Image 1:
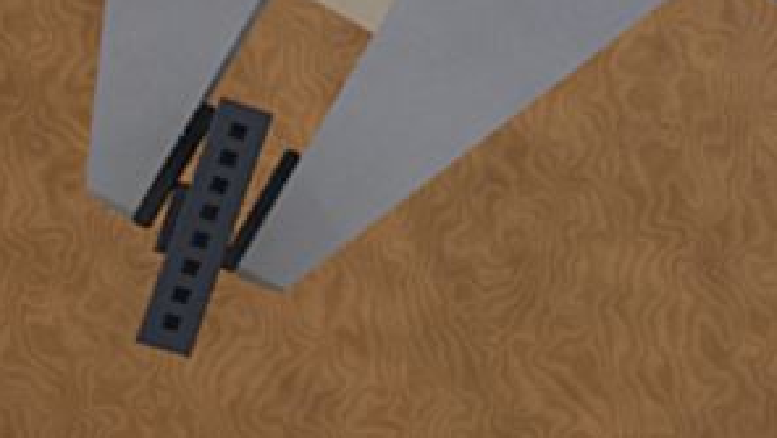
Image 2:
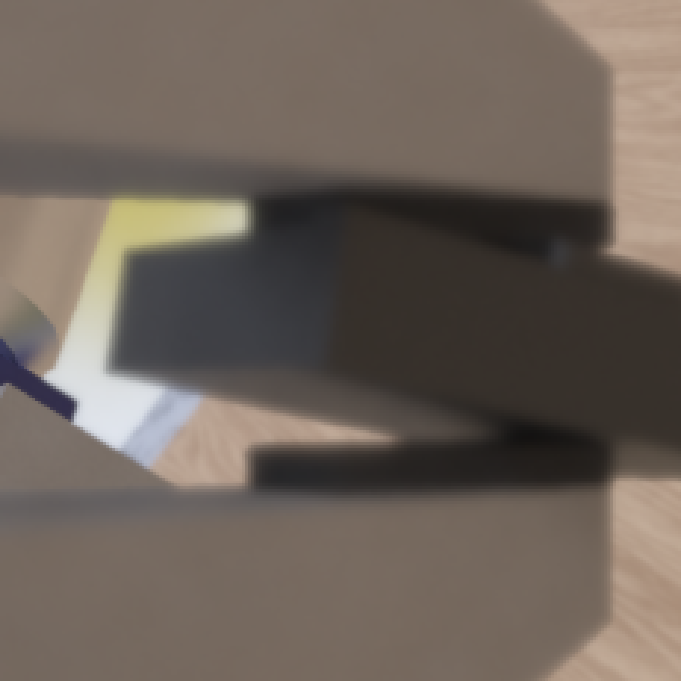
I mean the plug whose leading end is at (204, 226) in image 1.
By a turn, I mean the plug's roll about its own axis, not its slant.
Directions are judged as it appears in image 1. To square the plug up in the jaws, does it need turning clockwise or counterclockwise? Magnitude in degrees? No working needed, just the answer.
11° clockwise

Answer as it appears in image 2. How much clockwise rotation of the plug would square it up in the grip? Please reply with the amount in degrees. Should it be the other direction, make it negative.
-11

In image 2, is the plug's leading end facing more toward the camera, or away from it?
away

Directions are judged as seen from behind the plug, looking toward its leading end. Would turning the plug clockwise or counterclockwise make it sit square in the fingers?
counterclockwise
